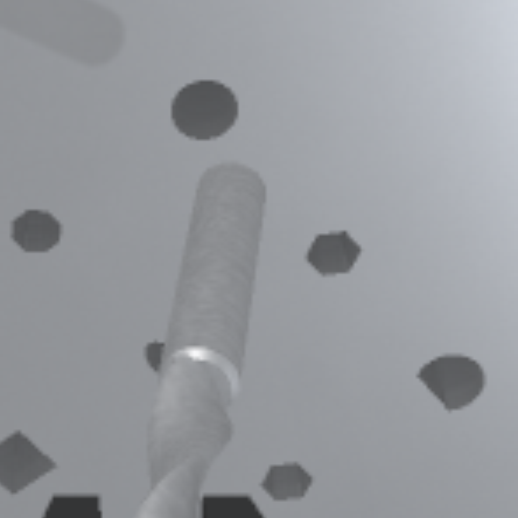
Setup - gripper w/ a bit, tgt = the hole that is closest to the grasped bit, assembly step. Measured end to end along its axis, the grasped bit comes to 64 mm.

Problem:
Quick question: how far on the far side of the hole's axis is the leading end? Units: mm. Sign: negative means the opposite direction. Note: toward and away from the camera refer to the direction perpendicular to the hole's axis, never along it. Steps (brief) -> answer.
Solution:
Leading end at [232, 189], hole at [204, 110]
Gap along the axis ≈ 15.9 mm
Pushed straight in, it lands at [218, 104]
Its miss has a component of 3.9 px to the near side
Scale that way ≈ 9.34 px/mm
Offset = 3.9 / 9.34 = 0.4 mm
So: -0.4
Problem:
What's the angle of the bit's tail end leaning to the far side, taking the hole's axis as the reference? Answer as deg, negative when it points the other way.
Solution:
-2
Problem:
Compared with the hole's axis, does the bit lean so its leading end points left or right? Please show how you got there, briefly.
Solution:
Leading end at [232, 189]
30 mm back along its center line: [196, 396]
If it were straight, that would be at [266, 403]
The difference has a component of 68.2 px left
At about 14.15 px/mm, that's 68.2 / 14.15 = 4.8 mm
Its tail end leans asin(4.8 / 30) = 9° that way, so its leading end points right
So: Right
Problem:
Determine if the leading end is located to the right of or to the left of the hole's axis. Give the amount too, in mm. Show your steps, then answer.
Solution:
Leading end at [232, 189], hole at [204, 110]
Gap along the axis ≈ 15.9 mm
Pushed straight in, it lands at [218, 104]
Its miss has a component of 14.8 px right
Scale that way ≈ 10.61 px/mm
Offset = 14.8 / 10.61 = 1.4 mm
So: Right, 1.4 mm
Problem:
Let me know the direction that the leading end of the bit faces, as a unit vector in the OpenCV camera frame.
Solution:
[0.17, -0.51, 0.84]
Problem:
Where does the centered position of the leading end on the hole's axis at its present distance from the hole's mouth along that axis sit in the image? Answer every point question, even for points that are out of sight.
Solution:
[216, 195]
